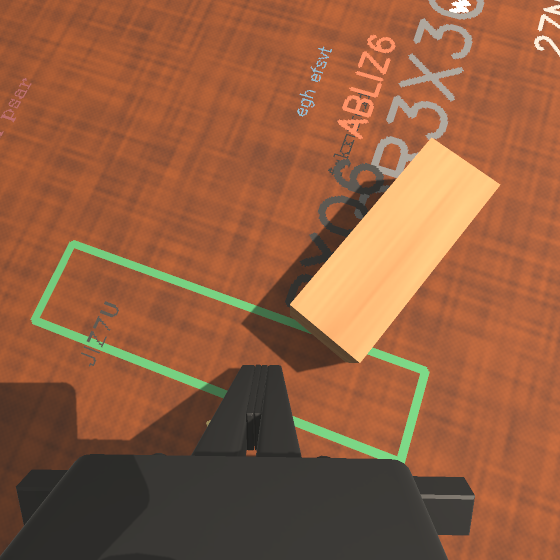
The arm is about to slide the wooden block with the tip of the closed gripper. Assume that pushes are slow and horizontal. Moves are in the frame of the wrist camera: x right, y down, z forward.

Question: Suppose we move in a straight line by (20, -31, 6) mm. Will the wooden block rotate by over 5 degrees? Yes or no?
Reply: Yes
